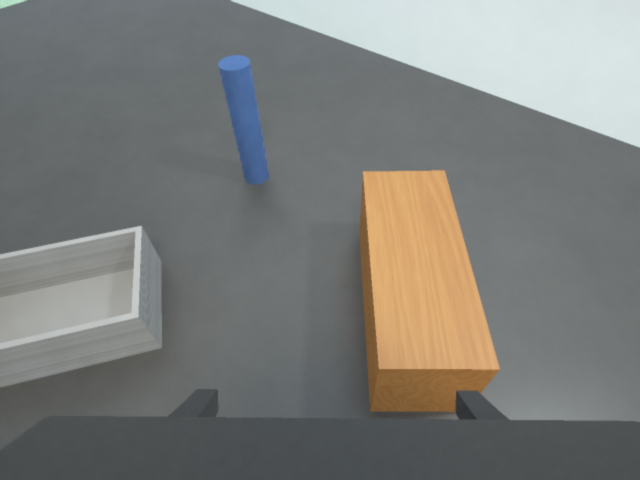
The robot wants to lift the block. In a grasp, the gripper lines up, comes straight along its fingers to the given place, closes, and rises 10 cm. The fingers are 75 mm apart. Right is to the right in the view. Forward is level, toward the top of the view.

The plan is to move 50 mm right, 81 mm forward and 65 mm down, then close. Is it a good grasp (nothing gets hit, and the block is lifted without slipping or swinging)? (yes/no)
yes
